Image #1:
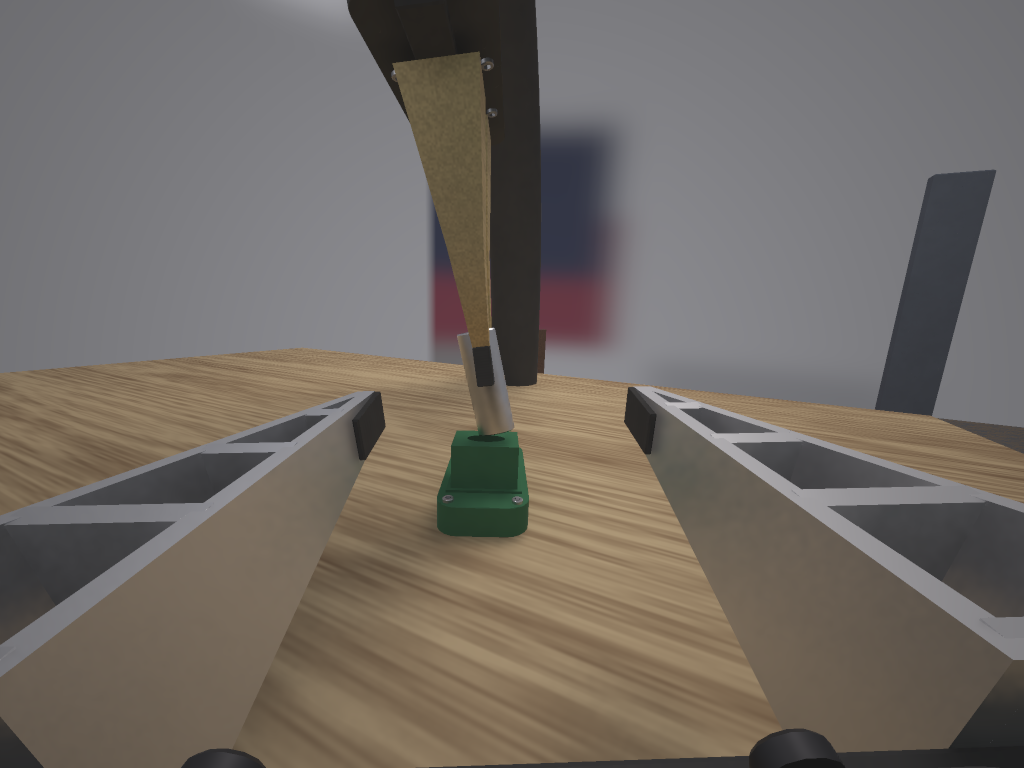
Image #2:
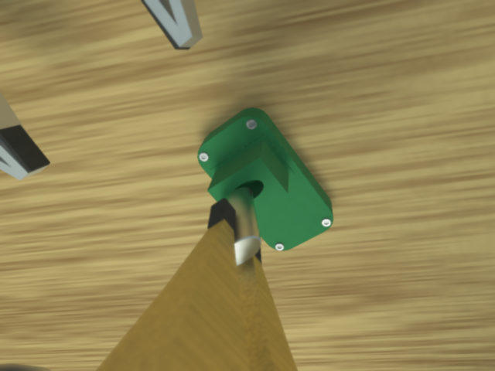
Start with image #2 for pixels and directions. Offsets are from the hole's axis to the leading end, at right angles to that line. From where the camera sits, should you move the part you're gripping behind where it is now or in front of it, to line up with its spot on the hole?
In front
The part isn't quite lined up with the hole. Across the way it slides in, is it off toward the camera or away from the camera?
away
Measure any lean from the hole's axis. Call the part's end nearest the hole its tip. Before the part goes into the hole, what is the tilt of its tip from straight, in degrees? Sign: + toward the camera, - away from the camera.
-10°
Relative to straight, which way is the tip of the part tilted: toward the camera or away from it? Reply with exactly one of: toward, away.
away
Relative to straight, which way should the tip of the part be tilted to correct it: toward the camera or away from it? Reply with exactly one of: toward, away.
toward
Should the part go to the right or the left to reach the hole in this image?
The right
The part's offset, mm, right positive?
-4.2 mm
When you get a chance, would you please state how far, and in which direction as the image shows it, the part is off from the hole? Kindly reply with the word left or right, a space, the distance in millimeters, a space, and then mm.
left 4.2 mm
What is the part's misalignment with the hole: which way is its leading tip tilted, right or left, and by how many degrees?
Left, 8 degrees
